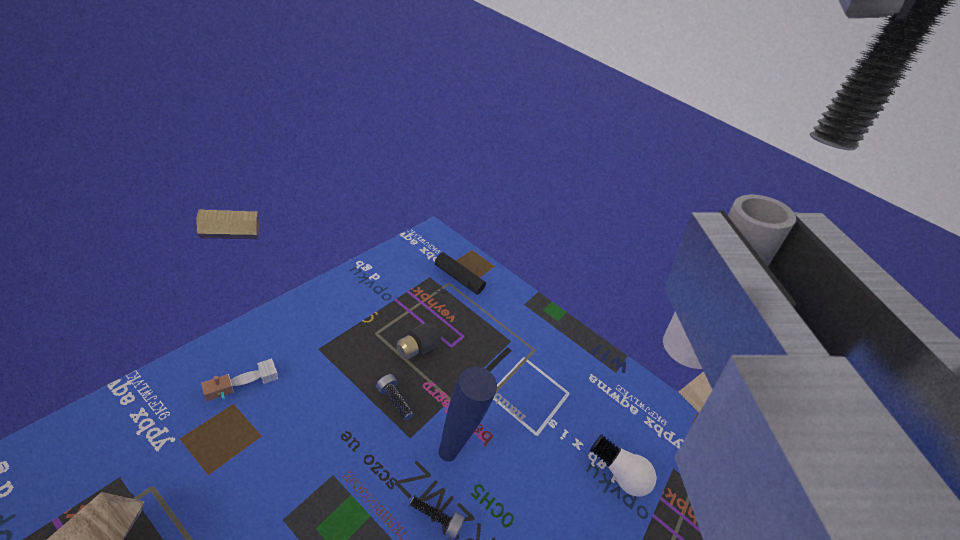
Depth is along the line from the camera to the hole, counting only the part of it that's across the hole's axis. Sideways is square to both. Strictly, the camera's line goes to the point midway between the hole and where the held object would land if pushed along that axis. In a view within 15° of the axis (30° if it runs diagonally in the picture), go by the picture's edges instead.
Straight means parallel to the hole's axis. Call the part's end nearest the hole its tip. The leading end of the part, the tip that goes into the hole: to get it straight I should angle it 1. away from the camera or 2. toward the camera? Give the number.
1

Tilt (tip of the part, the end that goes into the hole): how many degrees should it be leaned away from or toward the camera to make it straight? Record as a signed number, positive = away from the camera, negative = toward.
11°

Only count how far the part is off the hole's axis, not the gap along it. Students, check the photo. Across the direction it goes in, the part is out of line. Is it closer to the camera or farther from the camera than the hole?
Closer

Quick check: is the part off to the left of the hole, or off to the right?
It's off to the right.

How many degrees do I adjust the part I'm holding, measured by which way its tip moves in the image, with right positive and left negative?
3°

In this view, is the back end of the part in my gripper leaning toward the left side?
No

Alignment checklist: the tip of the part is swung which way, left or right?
left
